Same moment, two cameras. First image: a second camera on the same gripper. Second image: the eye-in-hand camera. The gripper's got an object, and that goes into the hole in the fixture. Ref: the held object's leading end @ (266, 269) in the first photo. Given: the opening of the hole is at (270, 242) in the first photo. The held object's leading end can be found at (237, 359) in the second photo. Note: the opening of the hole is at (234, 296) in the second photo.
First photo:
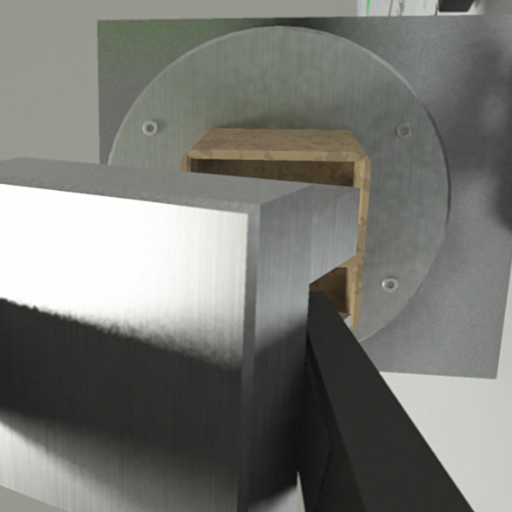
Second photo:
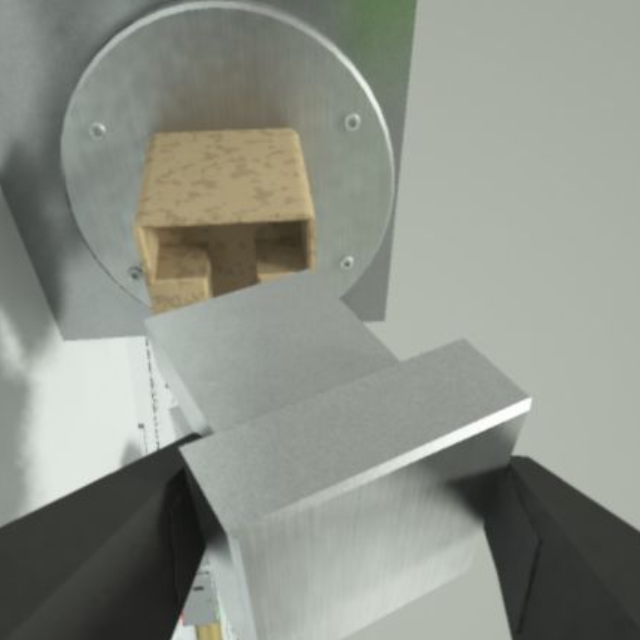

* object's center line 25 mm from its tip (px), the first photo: (201, 303)
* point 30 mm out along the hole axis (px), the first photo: (266, 281)
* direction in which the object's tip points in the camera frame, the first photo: [0.56, -0.24, 0.79]
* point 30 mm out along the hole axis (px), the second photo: (237, 382)
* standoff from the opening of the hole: 22.4 mm
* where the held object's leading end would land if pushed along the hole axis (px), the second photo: (235, 297)
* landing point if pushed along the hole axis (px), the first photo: (269, 241)

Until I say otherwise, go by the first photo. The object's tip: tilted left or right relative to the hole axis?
right

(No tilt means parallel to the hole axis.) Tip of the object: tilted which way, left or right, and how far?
23° to the right

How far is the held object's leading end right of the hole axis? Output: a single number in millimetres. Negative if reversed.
-0.2

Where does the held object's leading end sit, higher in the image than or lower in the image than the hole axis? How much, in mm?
0.3 mm higher

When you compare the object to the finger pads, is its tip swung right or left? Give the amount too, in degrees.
35° right

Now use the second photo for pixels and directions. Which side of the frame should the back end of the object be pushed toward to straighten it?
Left

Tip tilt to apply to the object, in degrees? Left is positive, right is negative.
-23°
